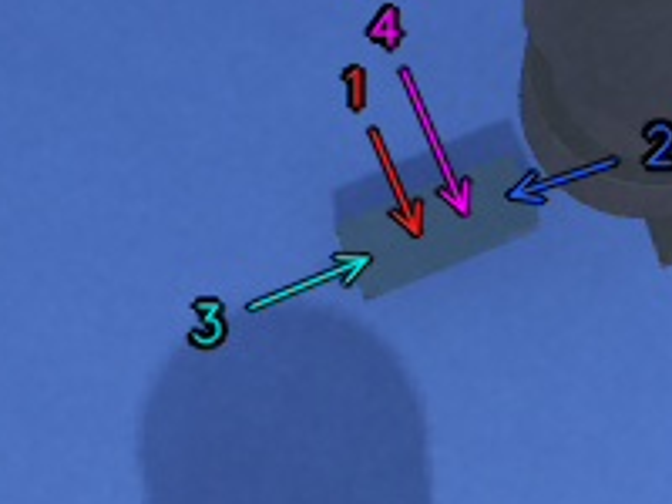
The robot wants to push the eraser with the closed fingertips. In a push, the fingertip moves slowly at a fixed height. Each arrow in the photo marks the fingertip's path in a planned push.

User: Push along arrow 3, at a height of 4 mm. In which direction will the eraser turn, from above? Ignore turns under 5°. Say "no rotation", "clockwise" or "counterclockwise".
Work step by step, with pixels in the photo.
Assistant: The push goes from (250, 307) to (366, 259).
In the photo, it goes mostly right.
The center of mass is at (436, 227).
The push's line passes through the center of mass.
Pushing right, through the center of mass, slides it with almost no turn.
Answer: no rotation
